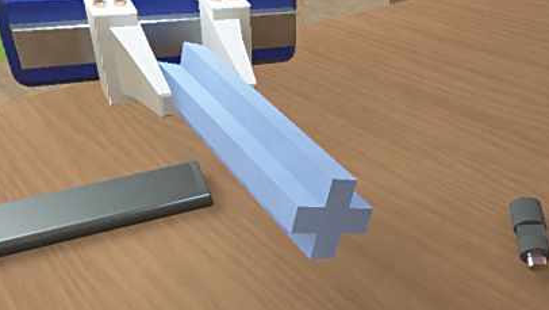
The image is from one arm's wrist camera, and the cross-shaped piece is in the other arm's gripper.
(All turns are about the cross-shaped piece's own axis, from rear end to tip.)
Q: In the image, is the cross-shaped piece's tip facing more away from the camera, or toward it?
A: toward

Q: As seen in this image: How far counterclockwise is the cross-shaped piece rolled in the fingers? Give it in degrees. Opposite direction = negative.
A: -16

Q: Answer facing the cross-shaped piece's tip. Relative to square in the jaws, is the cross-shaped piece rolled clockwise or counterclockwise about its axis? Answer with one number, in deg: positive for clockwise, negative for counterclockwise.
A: 16

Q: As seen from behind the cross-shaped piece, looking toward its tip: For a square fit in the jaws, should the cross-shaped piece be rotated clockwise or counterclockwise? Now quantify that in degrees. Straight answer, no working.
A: 16 degrees clockwise

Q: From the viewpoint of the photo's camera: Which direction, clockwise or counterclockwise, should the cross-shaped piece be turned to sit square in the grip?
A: counterclockwise
